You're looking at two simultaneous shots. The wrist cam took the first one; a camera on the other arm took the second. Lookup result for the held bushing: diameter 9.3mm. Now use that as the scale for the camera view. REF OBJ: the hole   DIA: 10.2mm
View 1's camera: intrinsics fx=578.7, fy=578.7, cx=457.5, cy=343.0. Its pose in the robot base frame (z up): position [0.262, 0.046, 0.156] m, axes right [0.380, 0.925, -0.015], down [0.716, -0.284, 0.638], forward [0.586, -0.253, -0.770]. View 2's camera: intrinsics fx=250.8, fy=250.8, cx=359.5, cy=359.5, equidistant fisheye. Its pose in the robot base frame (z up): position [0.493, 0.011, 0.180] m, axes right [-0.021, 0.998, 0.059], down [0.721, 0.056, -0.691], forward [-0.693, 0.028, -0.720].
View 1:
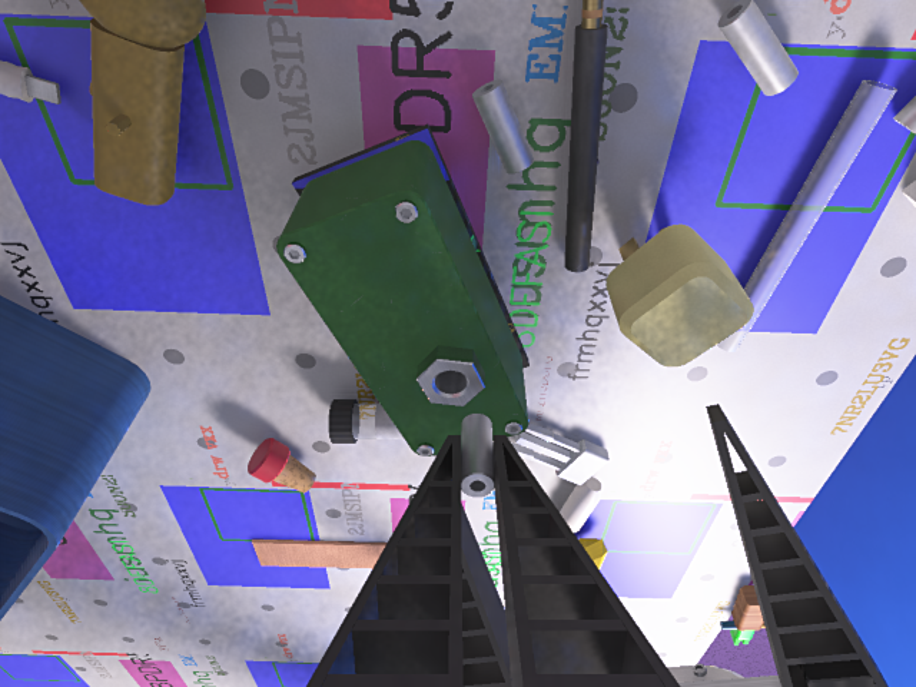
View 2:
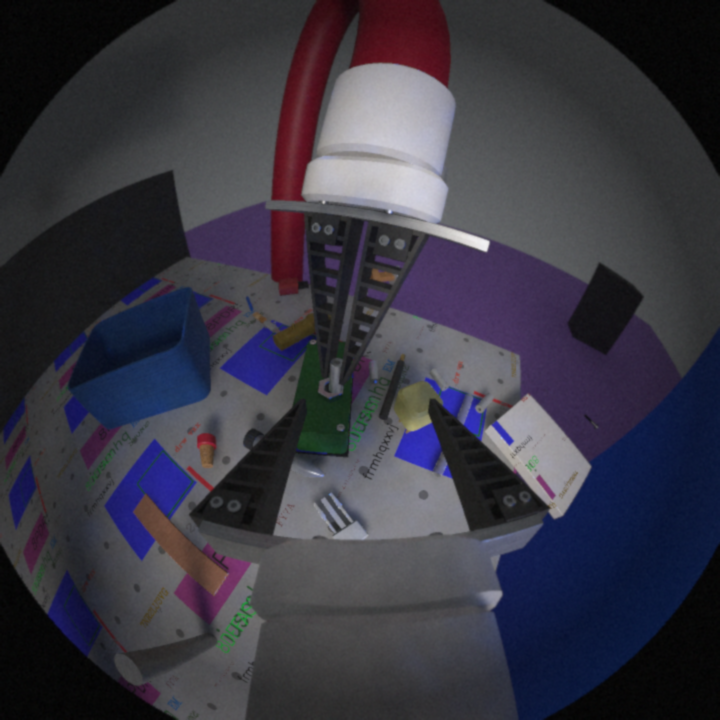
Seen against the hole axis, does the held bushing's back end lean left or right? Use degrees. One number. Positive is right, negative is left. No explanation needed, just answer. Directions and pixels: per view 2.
4
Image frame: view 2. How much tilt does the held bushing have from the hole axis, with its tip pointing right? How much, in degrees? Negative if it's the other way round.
-4
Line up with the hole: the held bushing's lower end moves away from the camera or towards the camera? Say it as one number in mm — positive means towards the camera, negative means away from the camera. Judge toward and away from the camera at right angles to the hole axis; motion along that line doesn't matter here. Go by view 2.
-10
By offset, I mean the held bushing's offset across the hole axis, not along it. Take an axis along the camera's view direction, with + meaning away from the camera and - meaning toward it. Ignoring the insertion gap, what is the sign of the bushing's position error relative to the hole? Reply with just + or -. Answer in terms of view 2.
-
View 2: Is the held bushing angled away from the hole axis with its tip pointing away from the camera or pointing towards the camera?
Towards
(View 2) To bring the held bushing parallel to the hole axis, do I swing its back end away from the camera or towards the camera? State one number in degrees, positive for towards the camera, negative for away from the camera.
7
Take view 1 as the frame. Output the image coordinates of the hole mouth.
[450, 384]
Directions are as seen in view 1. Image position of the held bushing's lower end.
[476, 425]
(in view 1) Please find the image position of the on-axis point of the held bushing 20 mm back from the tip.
[477, 472]
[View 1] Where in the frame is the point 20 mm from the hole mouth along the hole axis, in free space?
[449, 433]
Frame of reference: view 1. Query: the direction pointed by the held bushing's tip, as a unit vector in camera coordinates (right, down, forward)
[0.01, -0.53, 0.85]
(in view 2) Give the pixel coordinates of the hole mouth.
[330, 386]
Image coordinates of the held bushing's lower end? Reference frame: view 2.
[335, 389]
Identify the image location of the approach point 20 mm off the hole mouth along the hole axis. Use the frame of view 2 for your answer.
[329, 369]
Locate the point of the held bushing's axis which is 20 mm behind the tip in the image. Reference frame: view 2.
[336, 368]
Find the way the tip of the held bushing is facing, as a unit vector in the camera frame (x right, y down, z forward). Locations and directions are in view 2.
[-0.11, 0.77, 0.63]
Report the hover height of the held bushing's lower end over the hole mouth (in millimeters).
10 mm
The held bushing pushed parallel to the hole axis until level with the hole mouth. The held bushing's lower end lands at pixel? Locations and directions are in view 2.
[335, 397]
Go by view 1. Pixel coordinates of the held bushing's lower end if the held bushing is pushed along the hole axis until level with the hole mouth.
[476, 400]
